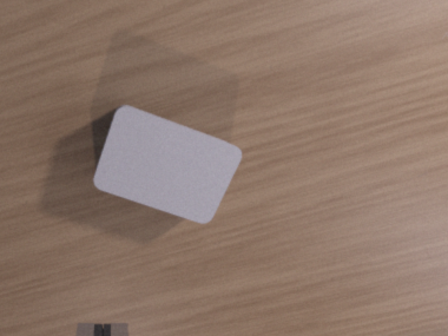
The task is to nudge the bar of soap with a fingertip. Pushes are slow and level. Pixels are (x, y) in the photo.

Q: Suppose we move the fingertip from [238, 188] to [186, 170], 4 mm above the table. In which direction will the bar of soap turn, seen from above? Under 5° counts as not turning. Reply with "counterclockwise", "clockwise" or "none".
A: none
